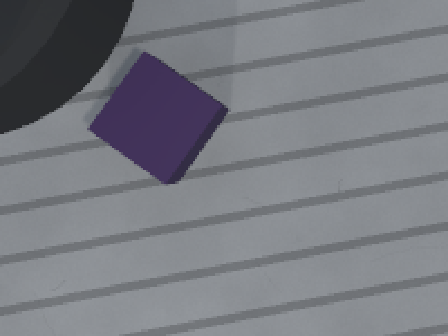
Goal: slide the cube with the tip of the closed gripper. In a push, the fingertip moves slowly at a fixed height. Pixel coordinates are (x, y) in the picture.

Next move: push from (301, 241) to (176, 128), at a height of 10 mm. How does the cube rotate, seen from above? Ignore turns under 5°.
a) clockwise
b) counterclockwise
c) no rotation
c
